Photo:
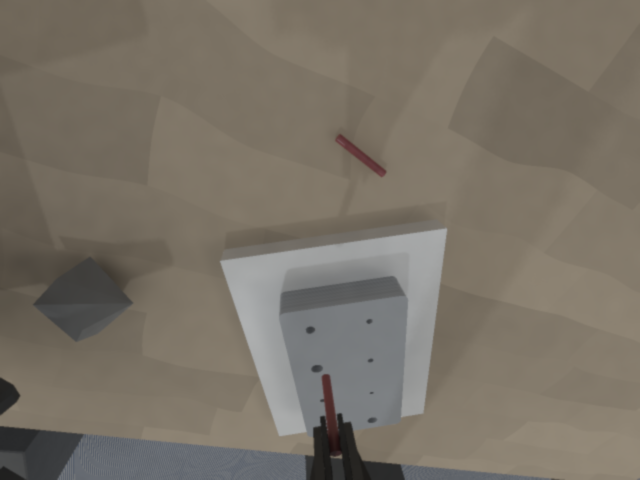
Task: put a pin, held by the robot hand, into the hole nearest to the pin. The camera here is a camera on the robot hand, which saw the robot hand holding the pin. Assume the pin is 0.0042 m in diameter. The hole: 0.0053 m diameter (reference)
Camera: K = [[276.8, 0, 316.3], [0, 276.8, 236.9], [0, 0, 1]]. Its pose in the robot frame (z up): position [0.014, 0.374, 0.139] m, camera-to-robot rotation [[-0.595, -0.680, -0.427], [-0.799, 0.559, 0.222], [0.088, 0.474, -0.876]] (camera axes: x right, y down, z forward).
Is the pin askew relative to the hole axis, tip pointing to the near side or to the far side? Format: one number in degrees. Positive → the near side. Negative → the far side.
0.0
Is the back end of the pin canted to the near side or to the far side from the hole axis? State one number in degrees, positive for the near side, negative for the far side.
0.0
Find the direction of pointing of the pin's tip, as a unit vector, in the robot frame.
[0.00, 0.00, -1.00]
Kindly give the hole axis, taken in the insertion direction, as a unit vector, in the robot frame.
[0.00, 0.00, -1.00]
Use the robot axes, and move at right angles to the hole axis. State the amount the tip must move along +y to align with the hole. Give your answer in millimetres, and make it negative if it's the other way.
4.7
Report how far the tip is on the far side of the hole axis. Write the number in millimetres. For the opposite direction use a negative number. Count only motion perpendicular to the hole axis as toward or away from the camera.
-0.6
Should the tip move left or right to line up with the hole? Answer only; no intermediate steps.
left
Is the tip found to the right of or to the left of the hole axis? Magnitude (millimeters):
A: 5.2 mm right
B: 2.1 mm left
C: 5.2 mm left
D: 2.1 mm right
A
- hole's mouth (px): x=310, y=330
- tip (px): x=325, y=376
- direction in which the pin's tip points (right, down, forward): [-0.09, -0.47, 0.88]
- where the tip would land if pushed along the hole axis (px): x=319, y=328
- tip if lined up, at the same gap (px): x=314, y=379
